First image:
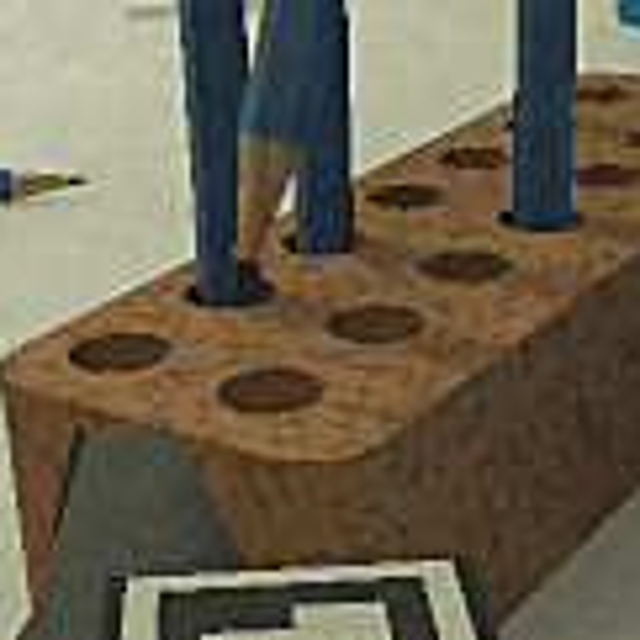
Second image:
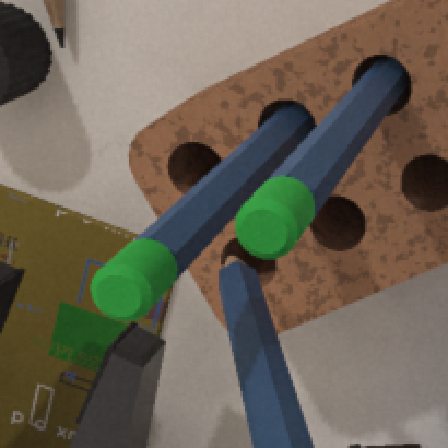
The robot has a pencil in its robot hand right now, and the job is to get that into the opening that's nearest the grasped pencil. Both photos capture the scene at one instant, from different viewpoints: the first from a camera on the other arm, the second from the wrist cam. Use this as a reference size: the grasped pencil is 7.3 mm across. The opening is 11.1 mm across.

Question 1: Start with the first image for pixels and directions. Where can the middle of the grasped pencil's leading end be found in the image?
(238, 298)

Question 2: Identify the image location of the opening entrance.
(271, 390)

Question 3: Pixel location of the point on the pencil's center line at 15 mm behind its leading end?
(270, 150)

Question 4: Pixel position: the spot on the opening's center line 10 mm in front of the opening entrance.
(265, 297)

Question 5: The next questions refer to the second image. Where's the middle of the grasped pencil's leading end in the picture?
(230, 255)

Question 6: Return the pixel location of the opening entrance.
(248, 262)

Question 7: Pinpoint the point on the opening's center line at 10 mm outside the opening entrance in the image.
(235, 279)

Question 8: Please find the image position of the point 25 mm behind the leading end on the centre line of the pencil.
(241, 294)

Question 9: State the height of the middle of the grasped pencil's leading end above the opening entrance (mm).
8.8

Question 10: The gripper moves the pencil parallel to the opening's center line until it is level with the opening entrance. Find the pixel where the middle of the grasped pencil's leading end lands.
(242, 241)

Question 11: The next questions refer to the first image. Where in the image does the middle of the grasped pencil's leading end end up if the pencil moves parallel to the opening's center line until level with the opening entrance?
(243, 378)

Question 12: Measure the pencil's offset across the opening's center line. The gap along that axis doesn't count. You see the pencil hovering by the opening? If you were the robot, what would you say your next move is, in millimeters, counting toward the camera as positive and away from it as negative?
+3.4 mm

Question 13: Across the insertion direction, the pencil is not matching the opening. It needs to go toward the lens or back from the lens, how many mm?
Toward the lens, 3.4 mm.

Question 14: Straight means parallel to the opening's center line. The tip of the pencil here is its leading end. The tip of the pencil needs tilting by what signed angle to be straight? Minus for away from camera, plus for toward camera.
-11°

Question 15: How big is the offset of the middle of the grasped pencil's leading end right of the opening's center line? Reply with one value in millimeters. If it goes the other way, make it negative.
-2.7

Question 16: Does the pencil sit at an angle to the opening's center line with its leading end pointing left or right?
Left

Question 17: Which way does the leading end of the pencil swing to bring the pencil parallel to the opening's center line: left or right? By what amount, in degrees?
16 degrees right

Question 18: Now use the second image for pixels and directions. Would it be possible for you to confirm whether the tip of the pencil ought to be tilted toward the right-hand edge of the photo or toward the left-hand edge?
It ought to be tilted toward the right-hand edge.

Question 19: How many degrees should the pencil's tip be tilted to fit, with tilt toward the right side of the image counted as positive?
19°
